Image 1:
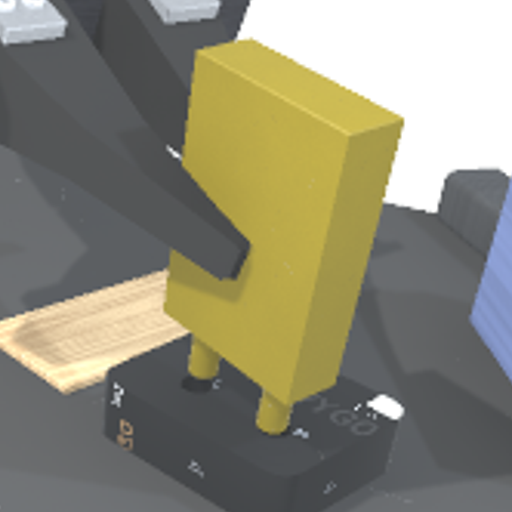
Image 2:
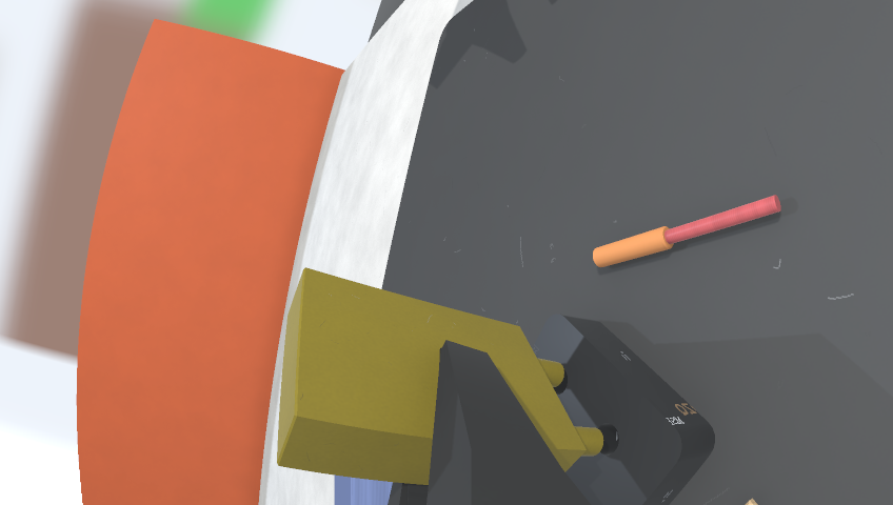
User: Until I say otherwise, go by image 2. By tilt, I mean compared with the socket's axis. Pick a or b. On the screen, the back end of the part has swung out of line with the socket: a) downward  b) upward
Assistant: b
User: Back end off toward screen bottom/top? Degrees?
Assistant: Toward screen top, 5°
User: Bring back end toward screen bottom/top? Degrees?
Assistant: Toward screen bottom, 5°
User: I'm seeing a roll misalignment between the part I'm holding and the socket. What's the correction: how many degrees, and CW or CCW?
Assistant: 7° CCW
